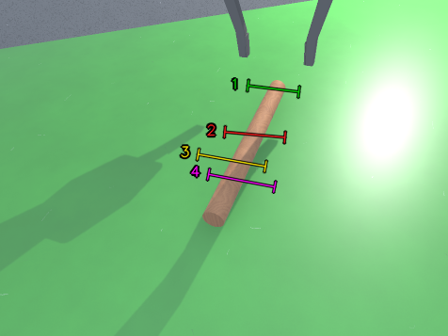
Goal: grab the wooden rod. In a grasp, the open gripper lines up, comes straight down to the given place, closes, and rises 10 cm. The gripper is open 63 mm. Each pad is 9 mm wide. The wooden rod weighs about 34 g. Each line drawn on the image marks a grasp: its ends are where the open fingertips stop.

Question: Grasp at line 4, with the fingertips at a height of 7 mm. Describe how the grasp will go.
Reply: It's held firmly, and lifts cleanly.
